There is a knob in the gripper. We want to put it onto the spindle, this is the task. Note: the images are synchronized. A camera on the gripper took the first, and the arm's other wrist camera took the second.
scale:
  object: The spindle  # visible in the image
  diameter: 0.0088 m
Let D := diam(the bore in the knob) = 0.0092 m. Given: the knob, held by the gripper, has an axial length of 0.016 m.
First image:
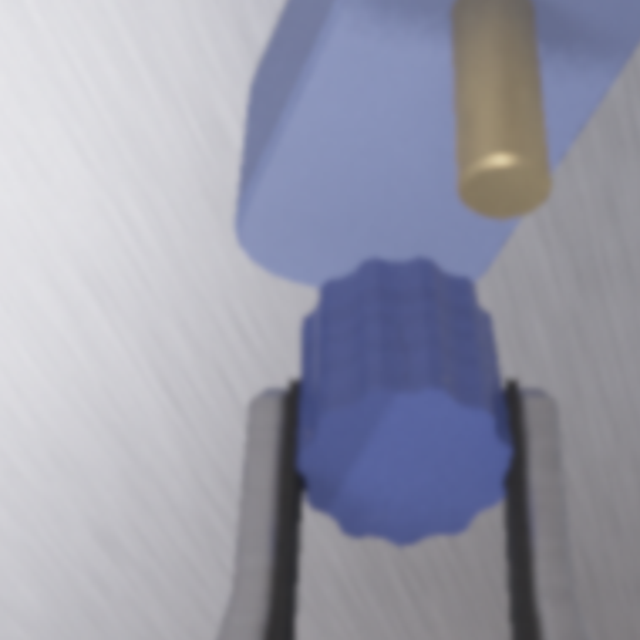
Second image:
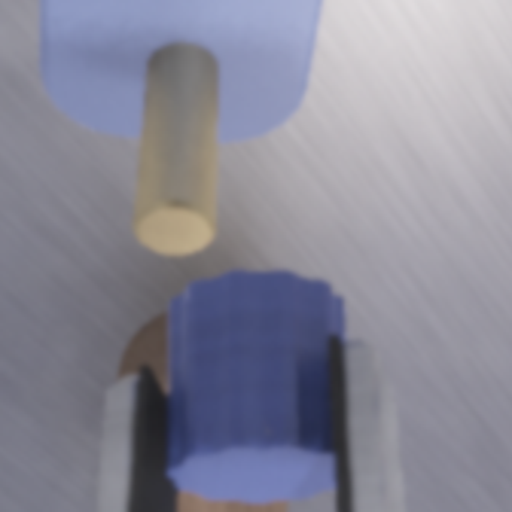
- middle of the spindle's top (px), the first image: [504, 192]
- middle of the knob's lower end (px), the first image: [397, 332]
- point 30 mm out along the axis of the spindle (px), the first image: [523, 480]
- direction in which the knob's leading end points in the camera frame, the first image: [-0.04, -0.50, 0.87]
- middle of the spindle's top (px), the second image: [174, 231]
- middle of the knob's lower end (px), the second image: [257, 305]
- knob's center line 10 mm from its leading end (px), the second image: [259, 407]
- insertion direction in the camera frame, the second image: [0.00, -0.68, 0.73]
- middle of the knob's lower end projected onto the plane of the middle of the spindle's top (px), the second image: [256, 198]
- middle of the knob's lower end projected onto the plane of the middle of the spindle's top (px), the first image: [397, 213]
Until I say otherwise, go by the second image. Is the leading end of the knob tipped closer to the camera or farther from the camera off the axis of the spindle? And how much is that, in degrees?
13.4 degrees closer
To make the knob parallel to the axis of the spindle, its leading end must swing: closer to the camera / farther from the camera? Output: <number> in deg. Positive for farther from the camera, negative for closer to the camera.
13.4
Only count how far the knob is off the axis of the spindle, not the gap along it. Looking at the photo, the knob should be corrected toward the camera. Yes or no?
No
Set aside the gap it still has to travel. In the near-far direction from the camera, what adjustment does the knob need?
Move it farther from the camera.
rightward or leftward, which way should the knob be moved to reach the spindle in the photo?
leftward
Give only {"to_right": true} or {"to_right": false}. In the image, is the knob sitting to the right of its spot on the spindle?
{"to_right": true}
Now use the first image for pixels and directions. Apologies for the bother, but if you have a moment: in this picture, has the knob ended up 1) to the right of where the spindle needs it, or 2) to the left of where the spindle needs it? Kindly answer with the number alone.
2
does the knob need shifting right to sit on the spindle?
yes
